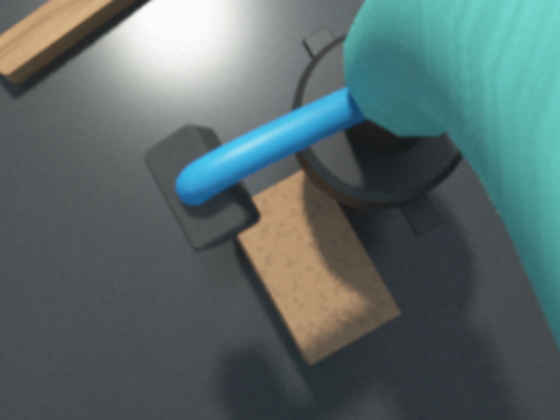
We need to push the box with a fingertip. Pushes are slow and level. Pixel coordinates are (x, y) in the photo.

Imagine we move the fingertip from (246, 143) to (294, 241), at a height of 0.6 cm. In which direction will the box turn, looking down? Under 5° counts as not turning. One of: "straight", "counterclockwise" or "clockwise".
straight
